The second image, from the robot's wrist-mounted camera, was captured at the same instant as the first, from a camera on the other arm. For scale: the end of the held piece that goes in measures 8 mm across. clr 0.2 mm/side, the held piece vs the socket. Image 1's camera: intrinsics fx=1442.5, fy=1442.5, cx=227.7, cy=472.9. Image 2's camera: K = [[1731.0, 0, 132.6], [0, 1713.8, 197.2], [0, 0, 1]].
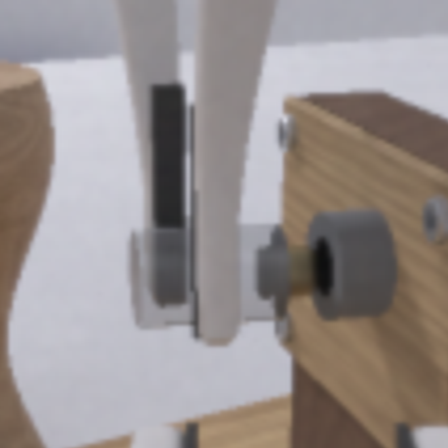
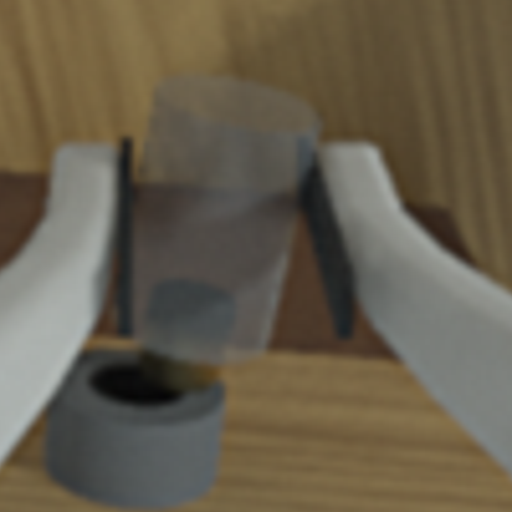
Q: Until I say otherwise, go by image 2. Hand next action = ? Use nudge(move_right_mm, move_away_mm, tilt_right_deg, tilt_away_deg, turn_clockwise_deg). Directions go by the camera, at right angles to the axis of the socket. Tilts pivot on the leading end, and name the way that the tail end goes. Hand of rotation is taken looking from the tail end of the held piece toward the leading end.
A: nudge(-3.5, -1.7, -6, 0, 0)
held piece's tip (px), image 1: [312, 270]
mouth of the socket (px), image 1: [323, 266]
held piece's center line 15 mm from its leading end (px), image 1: [216, 275]
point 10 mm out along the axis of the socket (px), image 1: [260, 272]
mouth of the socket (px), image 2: [138, 384]
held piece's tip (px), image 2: [177, 375]
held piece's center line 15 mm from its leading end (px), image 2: [209, 229]
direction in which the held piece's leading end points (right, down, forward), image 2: [-0.19, 0.92, 0.35]
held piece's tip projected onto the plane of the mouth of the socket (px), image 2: [176, 380]
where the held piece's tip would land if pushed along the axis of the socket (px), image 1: [315, 270]
